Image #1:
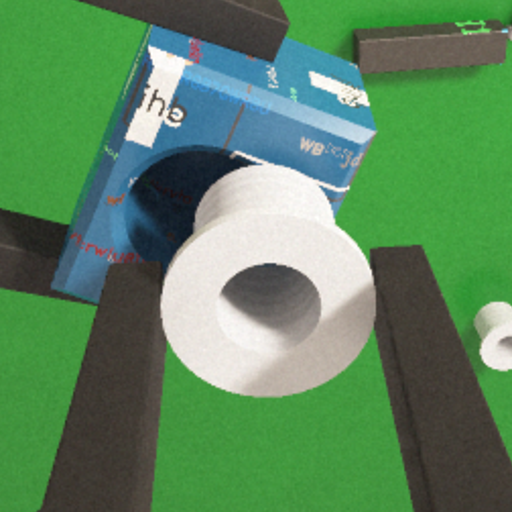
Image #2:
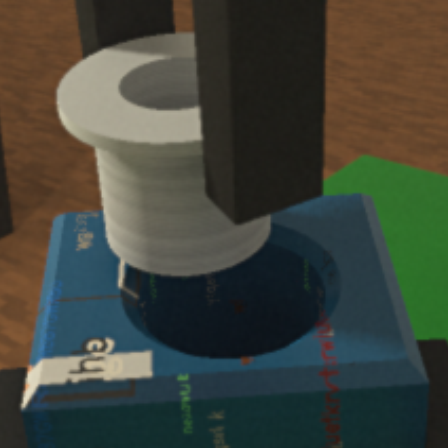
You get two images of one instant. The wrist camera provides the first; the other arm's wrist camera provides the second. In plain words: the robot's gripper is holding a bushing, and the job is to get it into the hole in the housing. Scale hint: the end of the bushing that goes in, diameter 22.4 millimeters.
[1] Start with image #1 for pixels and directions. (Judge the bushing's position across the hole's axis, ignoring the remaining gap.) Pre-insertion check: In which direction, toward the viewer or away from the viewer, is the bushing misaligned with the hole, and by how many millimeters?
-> Toward the viewer, 1 mm
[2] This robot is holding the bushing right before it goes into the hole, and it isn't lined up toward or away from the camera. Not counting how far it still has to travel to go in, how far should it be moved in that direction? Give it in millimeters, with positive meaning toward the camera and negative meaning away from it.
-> -1 mm
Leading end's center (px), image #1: [264, 227]
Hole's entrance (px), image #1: [198, 224]
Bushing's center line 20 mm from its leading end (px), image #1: [268, 301]
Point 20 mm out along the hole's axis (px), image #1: [192, 296]
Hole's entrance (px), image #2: [230, 282]
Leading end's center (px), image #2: [189, 225]
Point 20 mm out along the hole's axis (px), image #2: [223, 150]
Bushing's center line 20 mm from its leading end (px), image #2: [178, 94]
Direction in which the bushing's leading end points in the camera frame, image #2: [0.05, 0.87, 0.48]
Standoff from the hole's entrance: 3 mm
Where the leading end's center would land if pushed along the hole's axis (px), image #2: [190, 242]
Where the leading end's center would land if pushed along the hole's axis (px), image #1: [263, 218]
